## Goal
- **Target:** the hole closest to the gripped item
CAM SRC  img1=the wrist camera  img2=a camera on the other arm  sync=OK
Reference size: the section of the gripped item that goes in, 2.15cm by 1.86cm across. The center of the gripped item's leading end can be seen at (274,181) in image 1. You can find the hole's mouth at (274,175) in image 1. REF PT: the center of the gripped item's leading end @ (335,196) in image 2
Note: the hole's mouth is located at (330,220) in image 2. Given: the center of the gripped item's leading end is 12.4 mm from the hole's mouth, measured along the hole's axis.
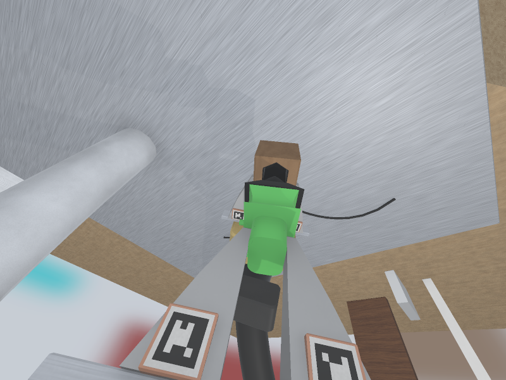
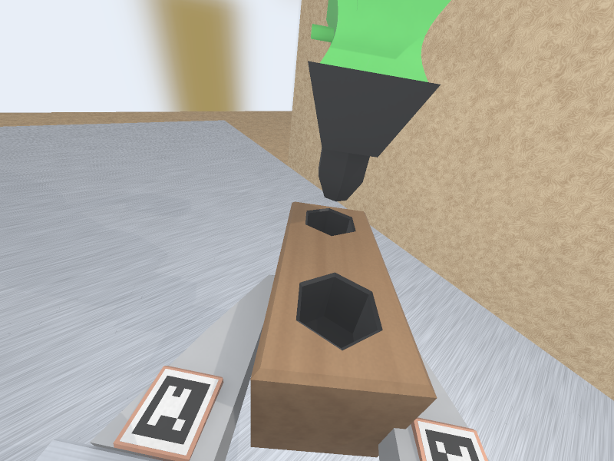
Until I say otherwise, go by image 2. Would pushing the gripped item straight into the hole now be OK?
Yes. It's lined up and straight, so guide it straight in.
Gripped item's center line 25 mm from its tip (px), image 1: (272,198)
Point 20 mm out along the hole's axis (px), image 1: (273,187)
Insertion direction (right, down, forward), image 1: [0.13, -0.54, 0.83]
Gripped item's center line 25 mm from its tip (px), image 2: (347,138)
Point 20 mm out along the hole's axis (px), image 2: (338,181)
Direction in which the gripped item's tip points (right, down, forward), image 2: [-0.14, 0.84, 0.53]
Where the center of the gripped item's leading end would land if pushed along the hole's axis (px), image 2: (329,219)
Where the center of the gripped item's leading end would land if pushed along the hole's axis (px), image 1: (274,174)
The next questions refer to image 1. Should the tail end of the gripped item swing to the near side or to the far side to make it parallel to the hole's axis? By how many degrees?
0 degrees
